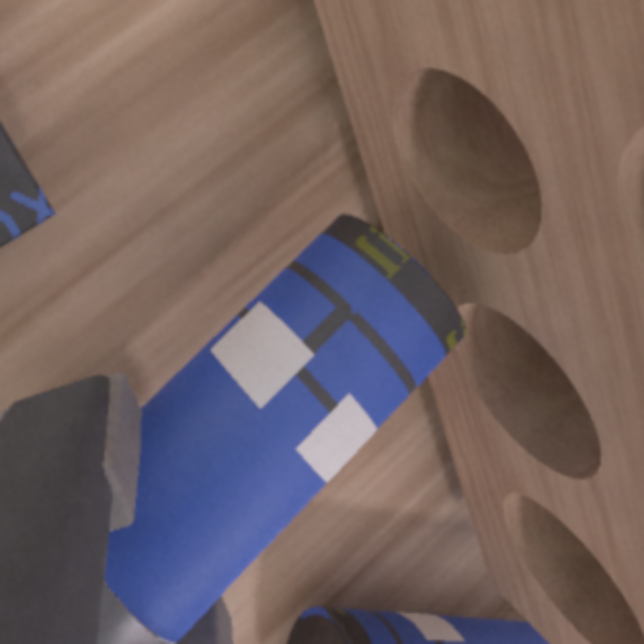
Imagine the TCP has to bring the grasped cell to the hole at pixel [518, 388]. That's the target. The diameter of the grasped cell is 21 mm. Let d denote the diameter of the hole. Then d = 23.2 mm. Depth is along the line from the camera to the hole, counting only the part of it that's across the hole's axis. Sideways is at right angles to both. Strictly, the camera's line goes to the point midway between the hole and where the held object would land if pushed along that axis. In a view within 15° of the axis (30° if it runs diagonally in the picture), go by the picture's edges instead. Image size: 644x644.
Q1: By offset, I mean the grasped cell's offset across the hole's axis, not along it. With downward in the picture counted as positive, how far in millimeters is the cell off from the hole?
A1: -18.5 mm
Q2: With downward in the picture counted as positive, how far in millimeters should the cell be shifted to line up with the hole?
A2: +18.5 mm
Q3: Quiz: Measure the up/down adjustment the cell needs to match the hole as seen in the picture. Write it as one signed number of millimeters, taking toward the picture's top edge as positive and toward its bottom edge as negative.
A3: -18.5 mm
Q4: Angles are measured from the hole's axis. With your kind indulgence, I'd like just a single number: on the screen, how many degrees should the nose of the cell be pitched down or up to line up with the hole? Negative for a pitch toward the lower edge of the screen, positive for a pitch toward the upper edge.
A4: -14°
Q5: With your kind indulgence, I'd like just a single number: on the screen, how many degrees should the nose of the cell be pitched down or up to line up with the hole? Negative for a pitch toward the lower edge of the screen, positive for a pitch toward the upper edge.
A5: -14°
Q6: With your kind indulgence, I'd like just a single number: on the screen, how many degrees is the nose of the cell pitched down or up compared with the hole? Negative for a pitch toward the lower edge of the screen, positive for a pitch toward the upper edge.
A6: +14°
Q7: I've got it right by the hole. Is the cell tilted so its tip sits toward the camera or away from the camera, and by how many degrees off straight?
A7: Tip toward the camera, 12°
